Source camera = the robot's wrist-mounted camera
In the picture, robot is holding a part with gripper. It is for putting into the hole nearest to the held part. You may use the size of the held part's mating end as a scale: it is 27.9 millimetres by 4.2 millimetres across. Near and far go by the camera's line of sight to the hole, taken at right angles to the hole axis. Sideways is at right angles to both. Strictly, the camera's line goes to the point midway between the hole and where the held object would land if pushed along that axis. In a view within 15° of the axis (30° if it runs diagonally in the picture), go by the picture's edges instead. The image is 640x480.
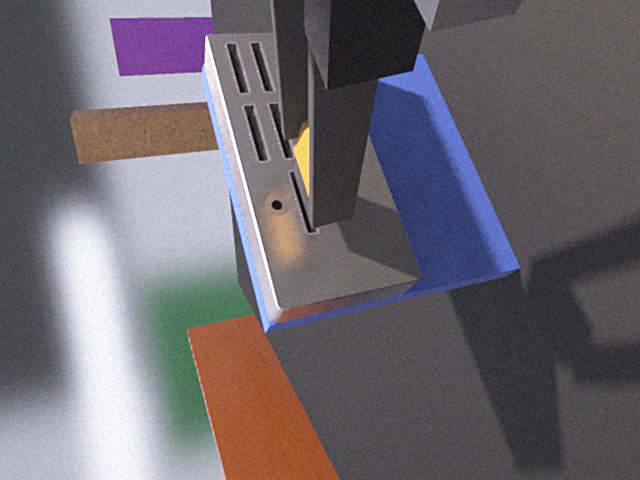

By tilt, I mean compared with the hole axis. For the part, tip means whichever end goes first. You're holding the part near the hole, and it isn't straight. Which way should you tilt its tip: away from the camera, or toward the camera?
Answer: away
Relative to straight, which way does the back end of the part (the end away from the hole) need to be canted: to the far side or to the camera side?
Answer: Camera side
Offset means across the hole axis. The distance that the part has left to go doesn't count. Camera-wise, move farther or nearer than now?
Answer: Farther
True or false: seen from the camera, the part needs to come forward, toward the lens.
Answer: False
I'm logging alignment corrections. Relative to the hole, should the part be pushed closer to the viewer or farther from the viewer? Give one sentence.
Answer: It should be pushed farther from the viewer.
